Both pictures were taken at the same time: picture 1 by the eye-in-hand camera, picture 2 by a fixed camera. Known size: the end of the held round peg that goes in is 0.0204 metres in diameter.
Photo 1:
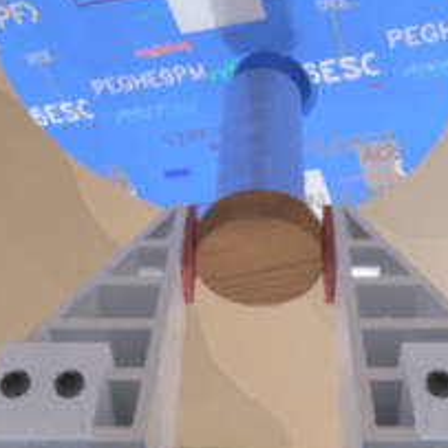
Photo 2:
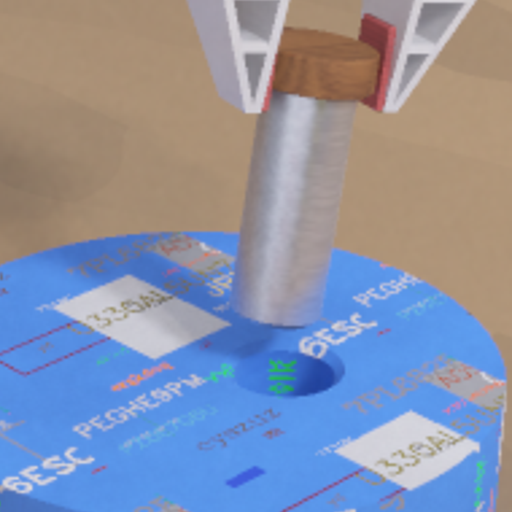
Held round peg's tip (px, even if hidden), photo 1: x=262, y=98
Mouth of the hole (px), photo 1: x=270, y=88
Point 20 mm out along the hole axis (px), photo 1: x=257, y=133
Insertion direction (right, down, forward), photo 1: [0.17, -0.64, 0.75]
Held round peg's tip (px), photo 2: x=274, y=314
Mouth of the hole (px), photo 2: x=284, y=367
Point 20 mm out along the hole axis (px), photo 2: x=287, y=285
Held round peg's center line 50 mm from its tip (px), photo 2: x=309, y=94
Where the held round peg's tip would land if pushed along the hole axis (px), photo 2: x=272, y=358
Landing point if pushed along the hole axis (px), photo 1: x=269, y=74
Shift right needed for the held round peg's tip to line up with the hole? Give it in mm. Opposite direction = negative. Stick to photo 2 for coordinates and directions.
2.7
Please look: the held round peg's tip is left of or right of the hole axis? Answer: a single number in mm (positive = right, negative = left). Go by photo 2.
-2.7
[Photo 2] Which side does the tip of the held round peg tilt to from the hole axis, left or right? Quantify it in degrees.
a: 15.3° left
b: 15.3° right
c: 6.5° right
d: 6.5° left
d
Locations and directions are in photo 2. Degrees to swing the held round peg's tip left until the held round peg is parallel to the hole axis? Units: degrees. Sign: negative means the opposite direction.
-6.5
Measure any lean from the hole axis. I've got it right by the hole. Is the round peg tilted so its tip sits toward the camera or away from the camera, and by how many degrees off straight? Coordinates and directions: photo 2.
Tip toward the camera, 8.0°
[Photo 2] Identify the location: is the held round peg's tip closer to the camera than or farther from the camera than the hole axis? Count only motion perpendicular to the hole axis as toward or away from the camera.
Farther
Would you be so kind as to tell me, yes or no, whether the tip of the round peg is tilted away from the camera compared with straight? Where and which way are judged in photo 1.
Yes
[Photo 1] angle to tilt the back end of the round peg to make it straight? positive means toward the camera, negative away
-5.7°
